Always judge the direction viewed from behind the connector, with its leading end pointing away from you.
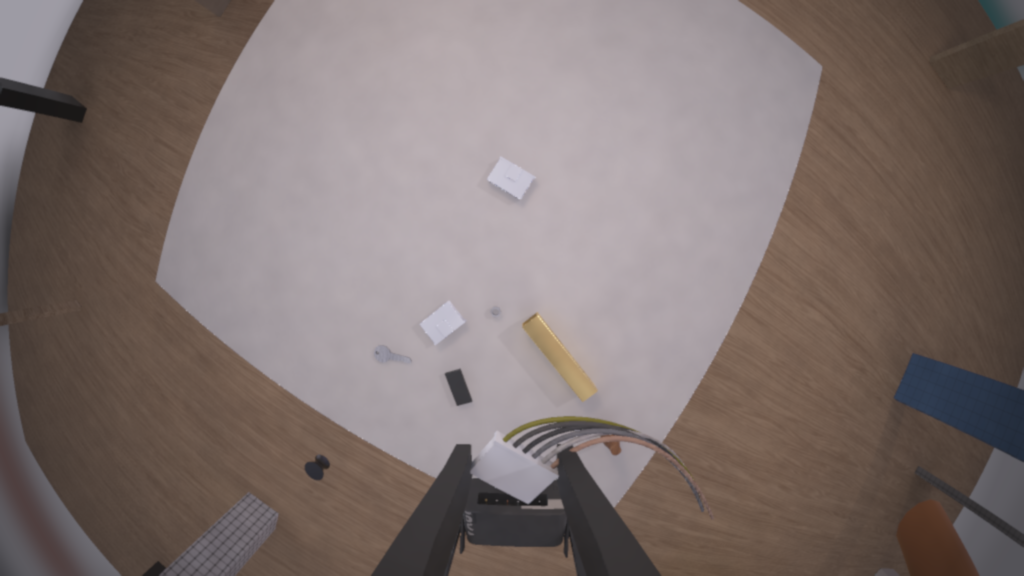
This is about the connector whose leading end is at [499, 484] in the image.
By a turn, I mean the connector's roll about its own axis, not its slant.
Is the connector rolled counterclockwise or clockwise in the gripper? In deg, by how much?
Clockwise, 5°
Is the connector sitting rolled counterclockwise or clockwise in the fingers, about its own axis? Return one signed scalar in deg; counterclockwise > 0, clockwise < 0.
-5
